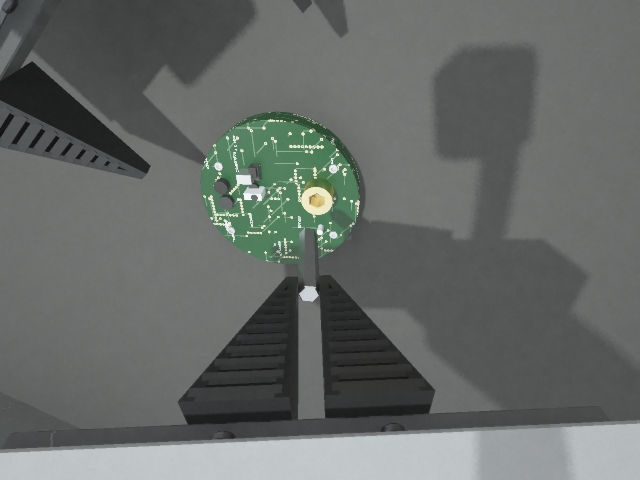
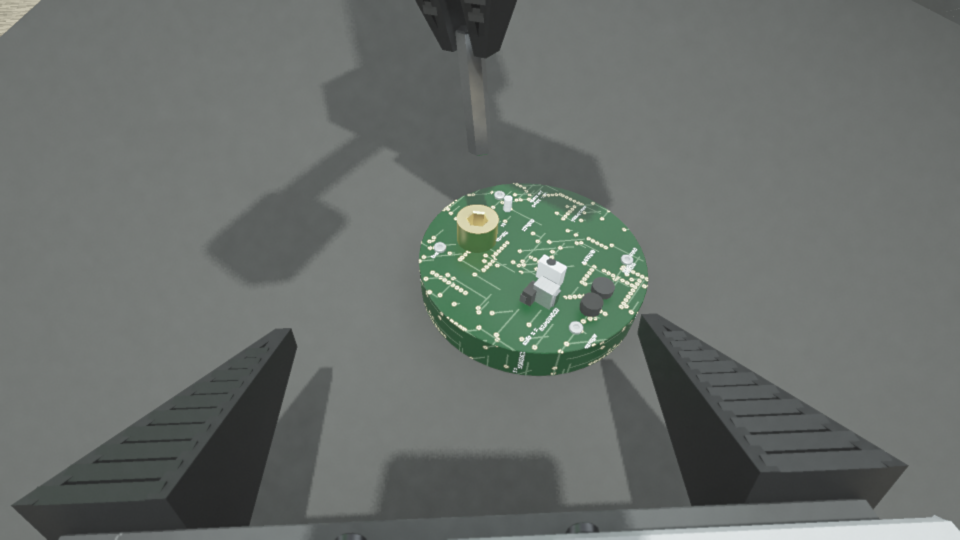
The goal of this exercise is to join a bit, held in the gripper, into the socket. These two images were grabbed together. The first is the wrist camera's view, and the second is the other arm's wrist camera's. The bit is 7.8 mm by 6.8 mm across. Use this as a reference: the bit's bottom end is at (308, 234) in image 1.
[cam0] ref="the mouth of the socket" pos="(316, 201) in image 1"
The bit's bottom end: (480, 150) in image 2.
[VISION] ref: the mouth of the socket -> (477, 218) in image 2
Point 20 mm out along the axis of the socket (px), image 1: (311, 222)
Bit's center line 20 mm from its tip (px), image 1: (308, 263)
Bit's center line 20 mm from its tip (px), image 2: (474, 90)
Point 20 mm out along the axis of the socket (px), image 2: (479, 175)
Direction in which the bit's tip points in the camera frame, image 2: [0.08, 0.72, 0.69]
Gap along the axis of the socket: 29.9 mm
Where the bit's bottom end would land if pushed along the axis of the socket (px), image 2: (477, 218)
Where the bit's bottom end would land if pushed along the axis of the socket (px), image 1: (316, 201)

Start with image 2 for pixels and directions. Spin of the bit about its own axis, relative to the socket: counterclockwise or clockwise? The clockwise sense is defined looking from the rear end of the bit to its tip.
Counterclockwise

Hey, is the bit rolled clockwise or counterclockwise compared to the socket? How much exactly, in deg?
Counterclockwise, 20 degrees

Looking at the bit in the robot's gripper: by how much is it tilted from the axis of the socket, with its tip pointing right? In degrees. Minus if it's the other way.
7

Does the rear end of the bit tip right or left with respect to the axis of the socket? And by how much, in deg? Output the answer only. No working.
Left, 7 degrees

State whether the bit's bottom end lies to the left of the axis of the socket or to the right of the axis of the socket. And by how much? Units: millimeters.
0.0 mm

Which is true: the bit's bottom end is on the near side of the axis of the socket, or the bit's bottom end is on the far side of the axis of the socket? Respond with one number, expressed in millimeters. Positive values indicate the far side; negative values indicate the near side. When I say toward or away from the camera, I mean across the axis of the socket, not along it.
0.0

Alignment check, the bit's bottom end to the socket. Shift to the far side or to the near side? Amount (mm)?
0.0 mm

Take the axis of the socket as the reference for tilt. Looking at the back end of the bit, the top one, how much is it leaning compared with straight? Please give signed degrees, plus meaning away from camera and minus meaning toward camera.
+5°

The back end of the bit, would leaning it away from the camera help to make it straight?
No
